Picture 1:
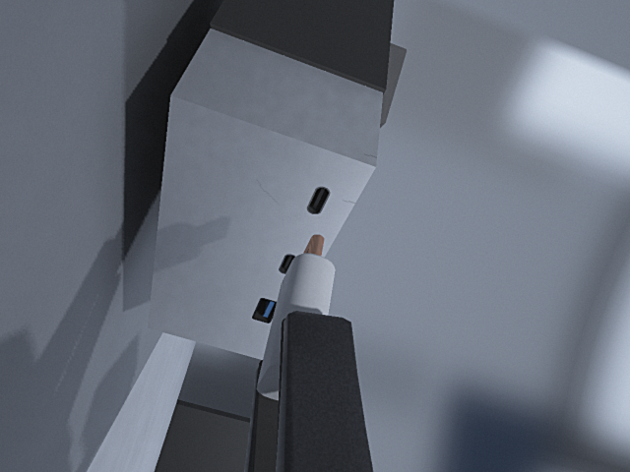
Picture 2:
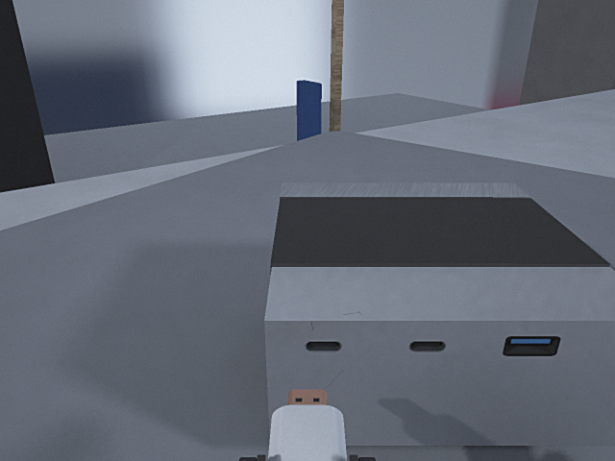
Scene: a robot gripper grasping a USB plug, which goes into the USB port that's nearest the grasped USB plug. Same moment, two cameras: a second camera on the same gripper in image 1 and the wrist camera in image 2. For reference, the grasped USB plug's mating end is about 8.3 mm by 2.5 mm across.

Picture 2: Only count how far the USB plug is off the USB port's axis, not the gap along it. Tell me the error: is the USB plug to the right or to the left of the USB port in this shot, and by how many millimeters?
To the left, 4 millimeters
